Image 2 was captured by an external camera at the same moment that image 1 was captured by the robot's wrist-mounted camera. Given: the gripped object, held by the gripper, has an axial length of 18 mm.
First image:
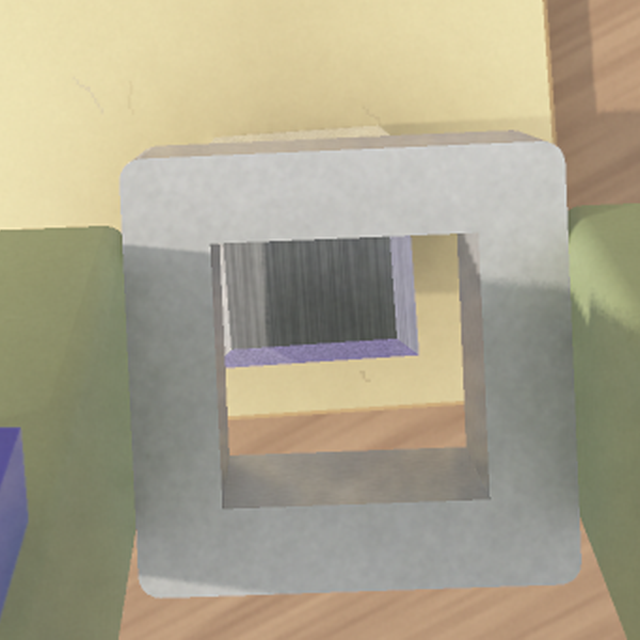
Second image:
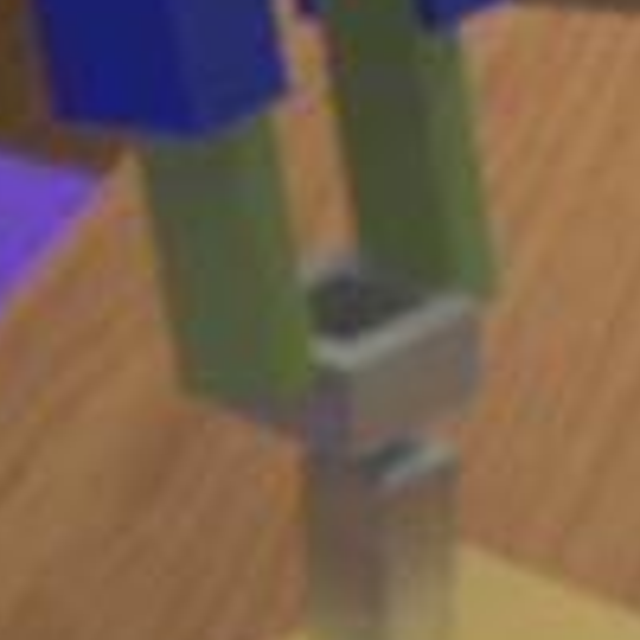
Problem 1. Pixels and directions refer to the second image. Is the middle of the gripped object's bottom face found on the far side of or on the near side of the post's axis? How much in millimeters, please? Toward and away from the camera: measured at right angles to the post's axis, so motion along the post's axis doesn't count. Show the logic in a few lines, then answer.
Leading end at (344, 400), post at (378, 443)
Gap along the axis ≈ 7.6 mm
Pushed straight on, it lands at (345, 439)
Its miss has a component of 4.8 px to the far side
Scale that way ≈ 2.73 px/mm
Offset = 4.8 / 2.73 = 1.8 mm
=> Far side, 1.8 mm
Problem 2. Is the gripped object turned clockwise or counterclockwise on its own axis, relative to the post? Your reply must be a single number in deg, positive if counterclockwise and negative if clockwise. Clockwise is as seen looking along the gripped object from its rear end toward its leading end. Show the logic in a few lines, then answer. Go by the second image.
Across its leading end, its midline runs from (272, 371) to (418, 430)
Matched to the post, that would run from (270, 372) to (420, 429)
So it's rolled about 2° clockwise
=> -2
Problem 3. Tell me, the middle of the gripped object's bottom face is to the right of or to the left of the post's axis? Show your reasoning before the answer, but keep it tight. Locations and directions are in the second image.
Leading end at (344, 400), post at (378, 443)
Gap along the axis ≈ 7.6 mm
Pushed straight on, it lands at (345, 439)
Its miss has a component of 33.4 px left
Scale that way ≈ 5.81 px/mm
Offset = 33.4 / 5.81 = 5.7 mm
=> Left
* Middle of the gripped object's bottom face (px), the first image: (342, 333)
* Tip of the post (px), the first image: (307, 261)
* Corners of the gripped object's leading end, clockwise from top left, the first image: (137, 146), (531, 129), (547, 521), (155, 535)
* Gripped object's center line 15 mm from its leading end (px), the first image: (348, 365)
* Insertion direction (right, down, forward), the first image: [0.04, -0.03, 1.00]
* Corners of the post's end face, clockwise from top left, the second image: (316, 446), (373, 415), (440, 440), (383, 473)
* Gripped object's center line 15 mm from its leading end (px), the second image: (342, 322)
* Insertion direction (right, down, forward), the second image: [0.04, 0.90, 0.43]
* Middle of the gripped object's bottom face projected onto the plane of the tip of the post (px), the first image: (339, 320)
